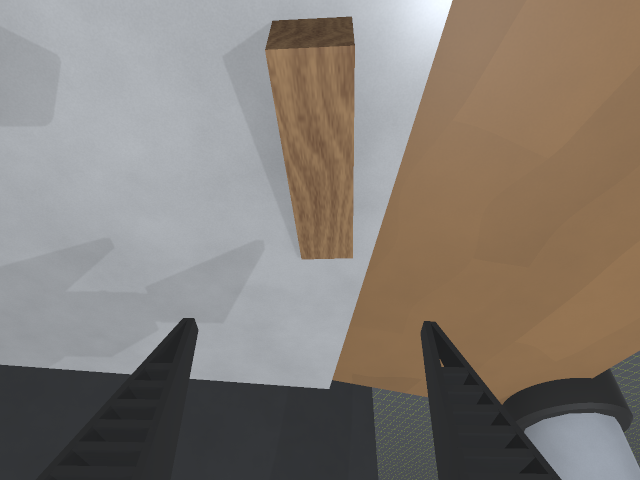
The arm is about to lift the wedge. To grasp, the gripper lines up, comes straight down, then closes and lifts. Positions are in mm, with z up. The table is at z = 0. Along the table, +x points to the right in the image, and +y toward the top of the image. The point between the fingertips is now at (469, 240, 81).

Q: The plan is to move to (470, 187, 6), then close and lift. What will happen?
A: A finger catches its edge, and pushes it aside.

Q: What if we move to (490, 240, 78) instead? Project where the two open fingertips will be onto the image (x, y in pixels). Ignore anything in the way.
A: (270, 316) and (493, 319)

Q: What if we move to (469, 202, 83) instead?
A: (217, 387) and (404, 389)

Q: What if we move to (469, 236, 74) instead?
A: (204, 310) and (416, 313)

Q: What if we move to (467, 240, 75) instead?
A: (194, 307) and (412, 310)

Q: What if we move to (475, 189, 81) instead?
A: (240, 399) and (417, 401)

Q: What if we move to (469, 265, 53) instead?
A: (199, 198) and (422, 200)

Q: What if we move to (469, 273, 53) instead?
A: (193, 175) and (427, 177)

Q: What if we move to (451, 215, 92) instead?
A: (148, 395) and (357, 398)
